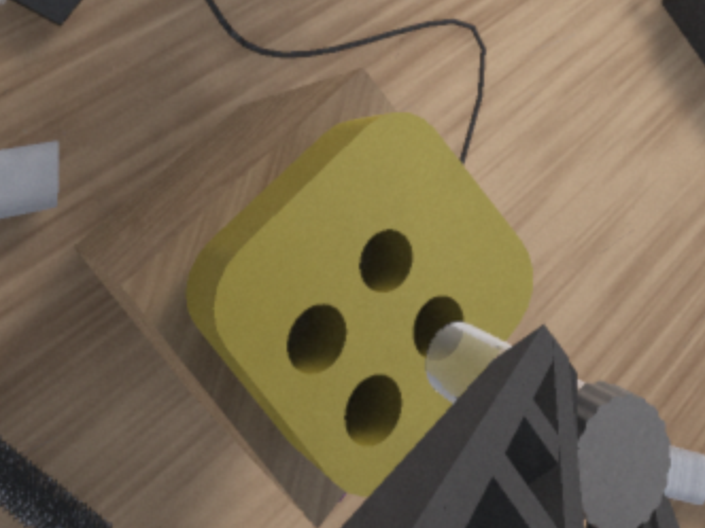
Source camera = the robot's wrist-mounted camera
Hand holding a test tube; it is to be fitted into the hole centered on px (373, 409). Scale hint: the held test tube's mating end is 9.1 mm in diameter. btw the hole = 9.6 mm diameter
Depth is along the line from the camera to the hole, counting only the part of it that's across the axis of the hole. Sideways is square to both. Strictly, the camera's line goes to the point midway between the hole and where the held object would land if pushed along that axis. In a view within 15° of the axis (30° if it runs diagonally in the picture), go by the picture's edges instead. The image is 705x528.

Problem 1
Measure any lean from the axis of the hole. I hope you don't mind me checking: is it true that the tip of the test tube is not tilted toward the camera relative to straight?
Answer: Yes
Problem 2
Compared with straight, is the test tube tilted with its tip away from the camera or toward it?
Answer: It's tilted with its tip away from the camera.
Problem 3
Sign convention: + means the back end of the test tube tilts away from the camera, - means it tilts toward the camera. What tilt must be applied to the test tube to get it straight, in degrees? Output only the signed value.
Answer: +2
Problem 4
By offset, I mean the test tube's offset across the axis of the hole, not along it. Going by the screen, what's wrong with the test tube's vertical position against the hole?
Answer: It's high
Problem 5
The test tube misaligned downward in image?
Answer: No
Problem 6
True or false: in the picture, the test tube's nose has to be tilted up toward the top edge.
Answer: False
